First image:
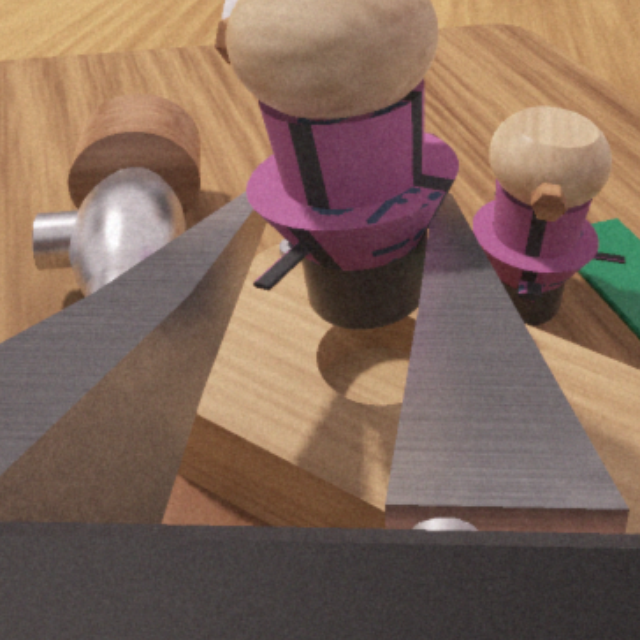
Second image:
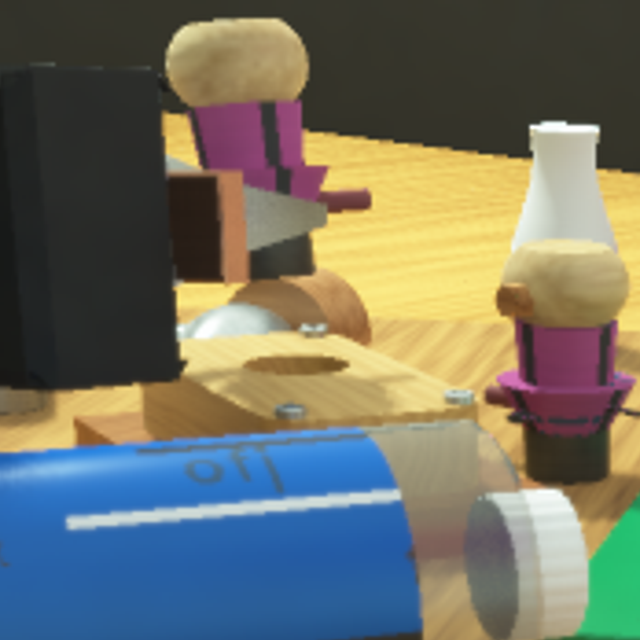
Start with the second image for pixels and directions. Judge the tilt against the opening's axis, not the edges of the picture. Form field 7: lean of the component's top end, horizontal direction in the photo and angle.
Left, 6°

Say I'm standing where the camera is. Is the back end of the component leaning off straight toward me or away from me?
Away

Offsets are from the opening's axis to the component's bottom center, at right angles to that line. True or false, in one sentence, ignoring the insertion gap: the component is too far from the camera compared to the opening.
False, it is not too far from the camera.

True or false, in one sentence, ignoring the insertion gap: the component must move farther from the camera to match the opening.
True, it must move farther from the camera.

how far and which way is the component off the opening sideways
5 mm left

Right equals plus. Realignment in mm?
5 mm
